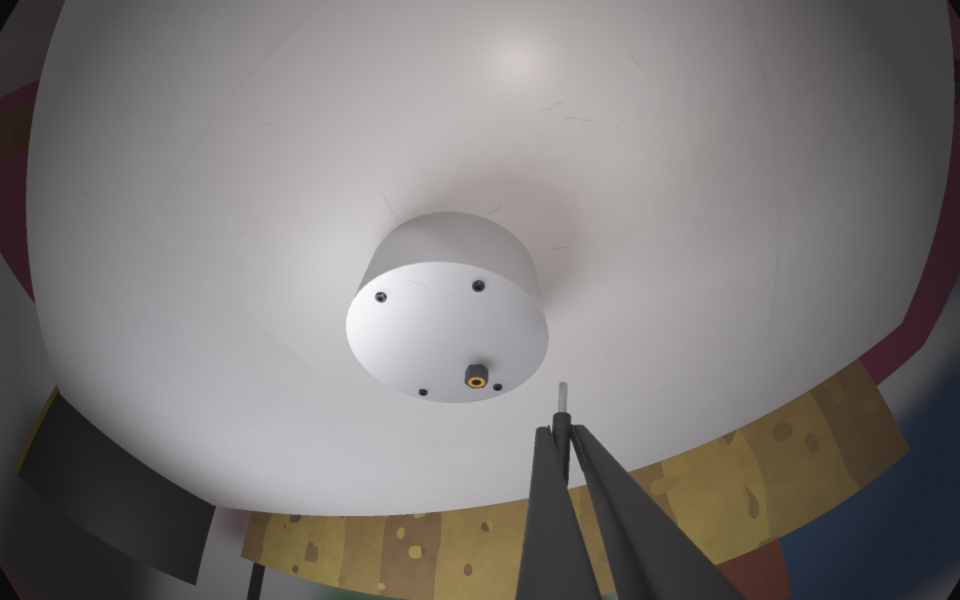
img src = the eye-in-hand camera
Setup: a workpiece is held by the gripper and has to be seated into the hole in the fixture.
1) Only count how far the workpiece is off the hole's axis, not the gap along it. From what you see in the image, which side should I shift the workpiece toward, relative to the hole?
The left
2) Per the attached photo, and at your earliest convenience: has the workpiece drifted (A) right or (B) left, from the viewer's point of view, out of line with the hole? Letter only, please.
A
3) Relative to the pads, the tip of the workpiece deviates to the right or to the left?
Right
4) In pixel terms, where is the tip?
(563, 383)
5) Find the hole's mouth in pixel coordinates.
(476, 382)
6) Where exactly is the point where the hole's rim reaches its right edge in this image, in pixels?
(481, 382)
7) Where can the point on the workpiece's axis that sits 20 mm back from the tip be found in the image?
(561, 420)
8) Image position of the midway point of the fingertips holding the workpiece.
(559, 430)
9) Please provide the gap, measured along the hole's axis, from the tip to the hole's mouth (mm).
2
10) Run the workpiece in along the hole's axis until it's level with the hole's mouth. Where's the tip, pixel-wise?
(562, 380)
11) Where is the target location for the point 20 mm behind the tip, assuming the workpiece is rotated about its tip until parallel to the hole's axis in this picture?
(569, 420)
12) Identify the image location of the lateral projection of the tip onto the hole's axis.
(476, 385)
